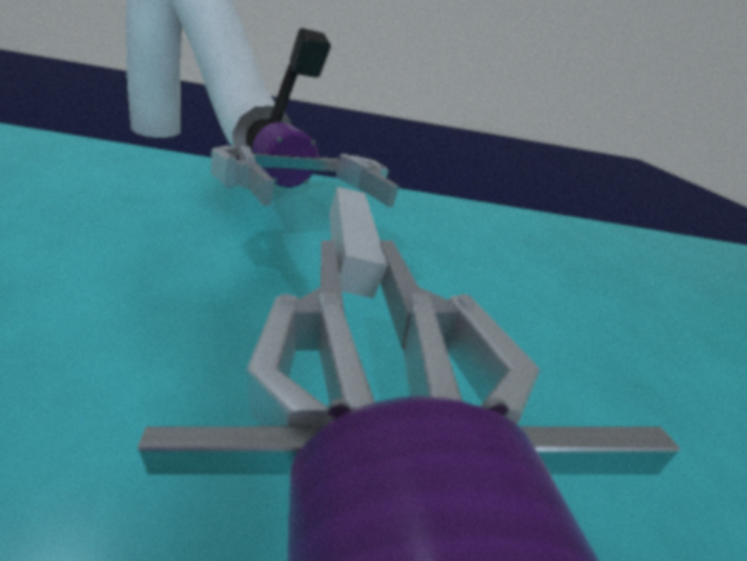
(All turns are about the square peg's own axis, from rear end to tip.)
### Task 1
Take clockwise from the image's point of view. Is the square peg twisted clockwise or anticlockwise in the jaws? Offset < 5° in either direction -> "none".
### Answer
Clockwise
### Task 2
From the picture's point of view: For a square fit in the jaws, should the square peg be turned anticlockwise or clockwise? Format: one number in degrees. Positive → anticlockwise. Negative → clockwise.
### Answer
13
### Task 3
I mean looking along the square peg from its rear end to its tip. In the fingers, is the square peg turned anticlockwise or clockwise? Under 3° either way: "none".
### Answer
Clockwise
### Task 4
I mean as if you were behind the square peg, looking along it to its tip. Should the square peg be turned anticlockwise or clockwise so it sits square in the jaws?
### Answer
Anticlockwise
